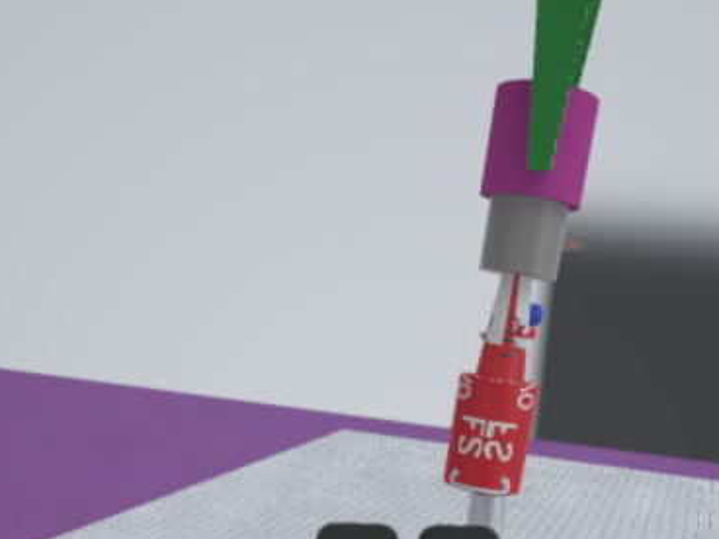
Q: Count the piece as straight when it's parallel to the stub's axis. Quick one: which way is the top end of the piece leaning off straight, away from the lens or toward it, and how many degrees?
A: Away from the lens, 3°

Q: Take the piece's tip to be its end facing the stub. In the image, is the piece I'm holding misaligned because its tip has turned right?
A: No

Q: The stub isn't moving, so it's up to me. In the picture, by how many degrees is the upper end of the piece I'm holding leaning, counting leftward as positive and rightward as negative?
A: -4°

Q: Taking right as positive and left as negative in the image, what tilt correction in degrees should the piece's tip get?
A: 4°

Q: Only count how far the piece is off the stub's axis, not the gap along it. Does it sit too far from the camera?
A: No.

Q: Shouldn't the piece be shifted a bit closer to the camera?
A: No

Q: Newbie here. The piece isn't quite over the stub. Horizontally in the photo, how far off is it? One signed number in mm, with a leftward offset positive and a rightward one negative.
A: +1.8 mm

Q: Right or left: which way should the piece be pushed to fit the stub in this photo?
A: It should be pushed to the right.

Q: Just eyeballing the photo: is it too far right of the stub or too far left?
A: It's too far left.
